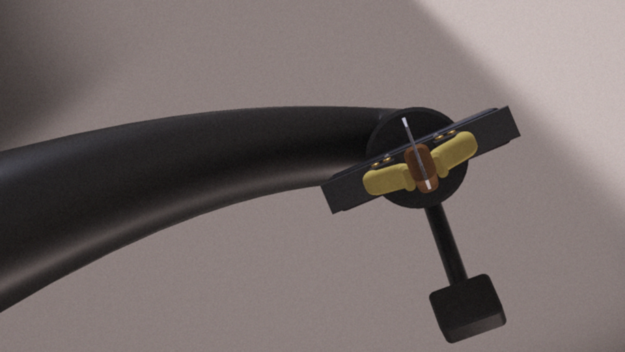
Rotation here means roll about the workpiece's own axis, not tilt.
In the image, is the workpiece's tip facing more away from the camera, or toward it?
Toward
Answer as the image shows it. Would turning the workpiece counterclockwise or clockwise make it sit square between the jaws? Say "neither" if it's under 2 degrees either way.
Counterclockwise
